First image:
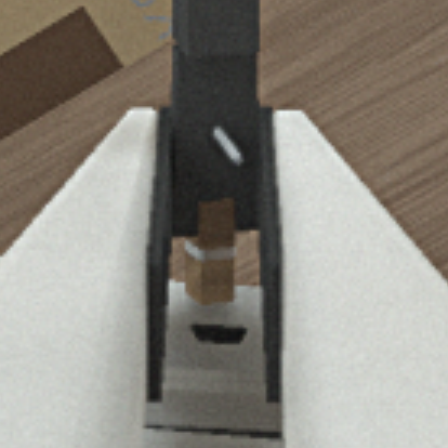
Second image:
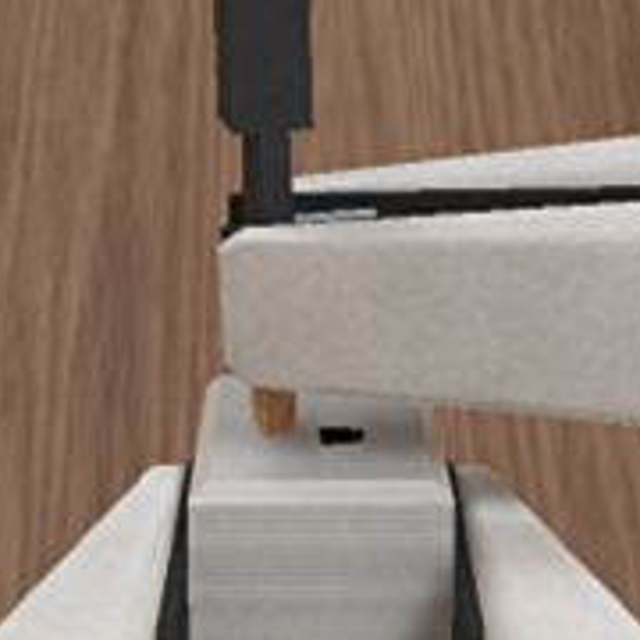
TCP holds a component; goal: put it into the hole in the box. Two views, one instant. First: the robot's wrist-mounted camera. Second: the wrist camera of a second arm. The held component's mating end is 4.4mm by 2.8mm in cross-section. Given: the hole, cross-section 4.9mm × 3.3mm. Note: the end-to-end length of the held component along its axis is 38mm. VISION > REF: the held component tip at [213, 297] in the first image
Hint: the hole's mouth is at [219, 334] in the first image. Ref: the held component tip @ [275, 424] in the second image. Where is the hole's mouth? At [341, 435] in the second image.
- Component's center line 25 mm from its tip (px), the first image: [215, 16]
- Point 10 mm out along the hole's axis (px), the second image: [342, 303]
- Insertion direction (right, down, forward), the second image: [0.00, 0.97, 0.23]
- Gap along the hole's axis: 1 mm
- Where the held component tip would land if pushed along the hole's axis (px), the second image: [275, 437]
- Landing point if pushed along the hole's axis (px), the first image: [212, 307]
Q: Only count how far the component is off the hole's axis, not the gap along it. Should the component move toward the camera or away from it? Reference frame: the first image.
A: toward
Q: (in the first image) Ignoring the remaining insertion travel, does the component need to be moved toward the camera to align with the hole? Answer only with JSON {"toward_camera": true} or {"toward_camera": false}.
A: {"toward_camera": true}
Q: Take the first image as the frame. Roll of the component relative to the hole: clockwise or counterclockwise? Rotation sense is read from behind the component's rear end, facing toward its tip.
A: Counterclockwise
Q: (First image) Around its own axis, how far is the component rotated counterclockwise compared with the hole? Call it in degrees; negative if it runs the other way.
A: +13
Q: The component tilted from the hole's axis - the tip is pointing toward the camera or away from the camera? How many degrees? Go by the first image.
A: Toward, 1°
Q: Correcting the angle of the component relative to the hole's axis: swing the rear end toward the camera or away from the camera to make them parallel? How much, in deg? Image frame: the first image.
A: Toward, 1°
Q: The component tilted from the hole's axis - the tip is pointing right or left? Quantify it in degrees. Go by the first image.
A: Right, 5°
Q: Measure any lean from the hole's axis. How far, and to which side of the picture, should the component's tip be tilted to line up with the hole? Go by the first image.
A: 5° to the left
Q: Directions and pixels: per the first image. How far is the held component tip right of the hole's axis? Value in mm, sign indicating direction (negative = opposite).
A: -1
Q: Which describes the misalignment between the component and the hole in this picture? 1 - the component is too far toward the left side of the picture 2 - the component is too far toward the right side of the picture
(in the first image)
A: 1
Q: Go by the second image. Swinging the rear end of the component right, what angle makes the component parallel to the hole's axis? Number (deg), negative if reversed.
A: +1
